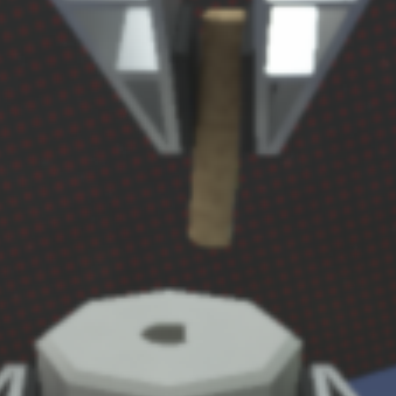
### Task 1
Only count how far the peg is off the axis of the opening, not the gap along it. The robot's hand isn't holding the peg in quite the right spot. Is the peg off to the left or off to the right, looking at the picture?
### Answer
It's off to the right.

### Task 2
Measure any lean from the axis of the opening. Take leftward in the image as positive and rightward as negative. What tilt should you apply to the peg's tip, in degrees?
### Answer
-3°

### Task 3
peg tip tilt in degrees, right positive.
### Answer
-3

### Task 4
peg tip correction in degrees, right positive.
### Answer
3

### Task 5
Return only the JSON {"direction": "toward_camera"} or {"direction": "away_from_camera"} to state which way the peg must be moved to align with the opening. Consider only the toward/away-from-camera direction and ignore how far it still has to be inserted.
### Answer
{"direction": "toward_camera"}
